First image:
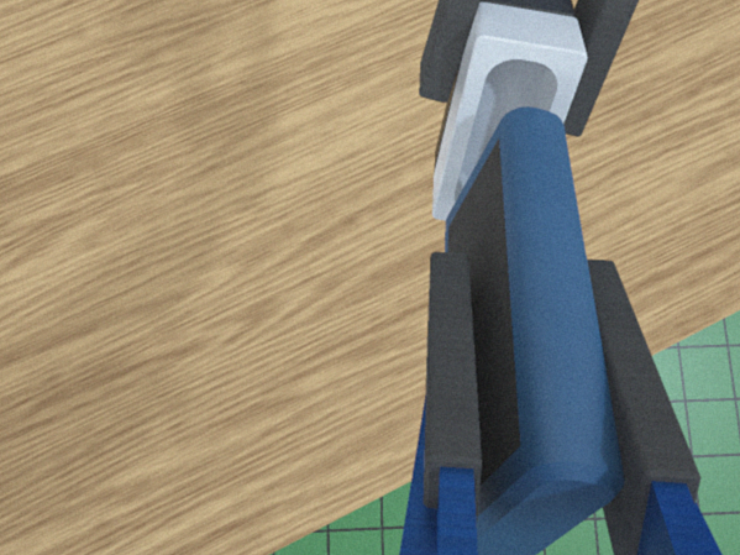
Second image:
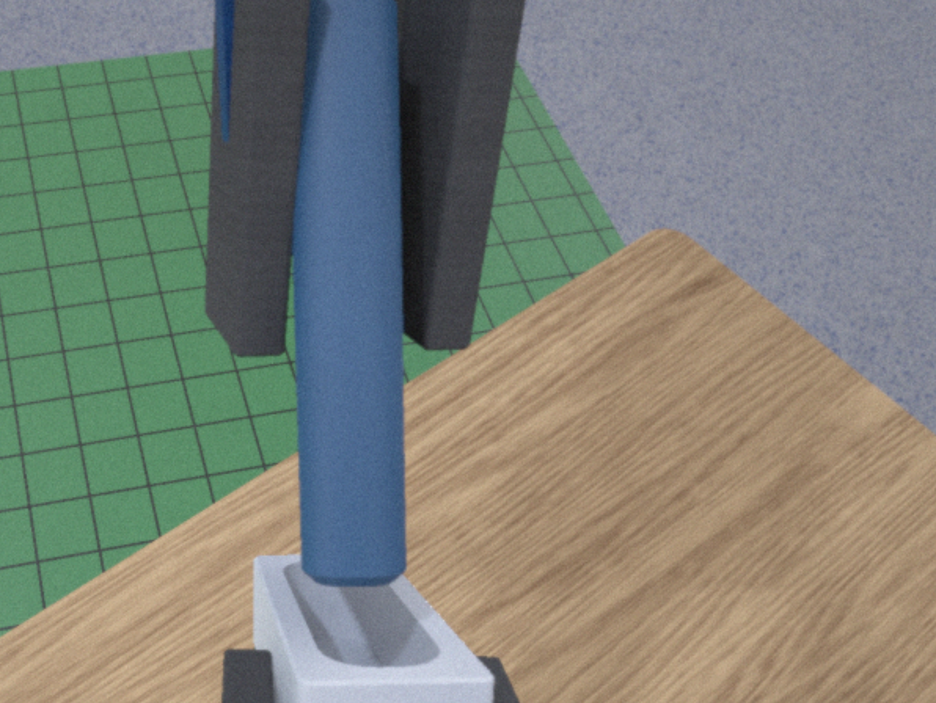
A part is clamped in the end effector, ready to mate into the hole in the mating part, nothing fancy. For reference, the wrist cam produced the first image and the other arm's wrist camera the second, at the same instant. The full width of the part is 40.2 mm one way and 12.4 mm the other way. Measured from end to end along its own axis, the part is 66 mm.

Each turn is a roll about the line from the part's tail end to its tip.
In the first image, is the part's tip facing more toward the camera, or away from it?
away
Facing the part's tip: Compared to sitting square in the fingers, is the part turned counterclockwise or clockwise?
counterclockwise
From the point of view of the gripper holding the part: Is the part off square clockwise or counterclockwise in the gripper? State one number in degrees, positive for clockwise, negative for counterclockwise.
+17
